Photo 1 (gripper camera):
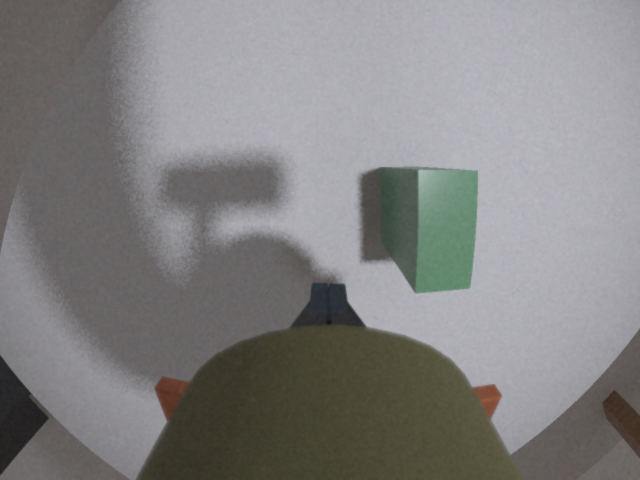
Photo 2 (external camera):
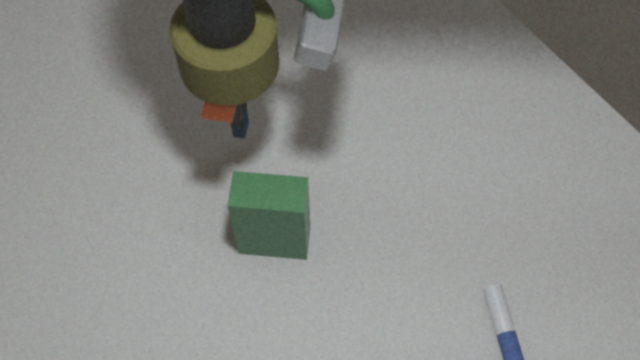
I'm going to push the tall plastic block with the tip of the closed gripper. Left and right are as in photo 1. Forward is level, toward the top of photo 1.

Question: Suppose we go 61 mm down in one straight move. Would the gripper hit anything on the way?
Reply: No.
